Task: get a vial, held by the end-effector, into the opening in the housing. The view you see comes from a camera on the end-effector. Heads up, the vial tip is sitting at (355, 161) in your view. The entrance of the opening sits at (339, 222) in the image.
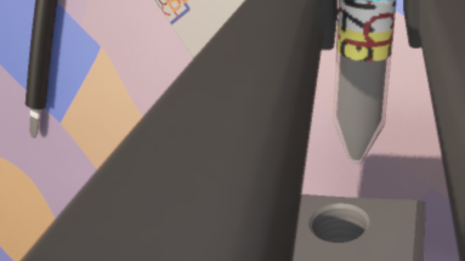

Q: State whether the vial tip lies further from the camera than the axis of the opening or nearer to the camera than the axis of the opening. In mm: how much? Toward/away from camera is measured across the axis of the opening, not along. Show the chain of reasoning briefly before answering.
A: Tip at (355, 161), opening at (339, 222)
Gap along the axis ≈ 14.3 mm
Pushed straight in, it lands at (358, 223)
Its miss has a component of 1.9 px nearer to the camera
Scale that way ≈ 3.56 px/mm
Offset = 1.9 / 3.56 = 0.5 mm
=> nearer, 0.5 mm
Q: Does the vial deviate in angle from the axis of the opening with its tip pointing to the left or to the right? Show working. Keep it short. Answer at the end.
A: Tip at (355, 161)
20 mm back along its center line: (363, 52)
If it were straight, that would be at (351, 56)
The difference has a component of 12.7 px to the right
At about 6.44 px/mm, that's 12.7 / 6.44 = 2.0 mm
Its tail end leans asin(2.0 / 20) = 6° that way, so its tip points to the left
=> left
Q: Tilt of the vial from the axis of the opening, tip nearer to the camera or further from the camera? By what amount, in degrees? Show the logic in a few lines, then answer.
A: If it were straight, the vial would be seen about 54° from end-on
It's seen about 59° from end-on
Its tail end leans 59 - 54 = 5° further from the camera, so its tip points nearer to the camera
=> nearer, 5°
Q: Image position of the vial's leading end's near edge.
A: (355, 164)
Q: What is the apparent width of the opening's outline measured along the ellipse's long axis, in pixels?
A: 55 px
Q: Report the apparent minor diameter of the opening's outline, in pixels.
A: 35 px
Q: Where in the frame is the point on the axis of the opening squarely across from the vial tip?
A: (335, 160)
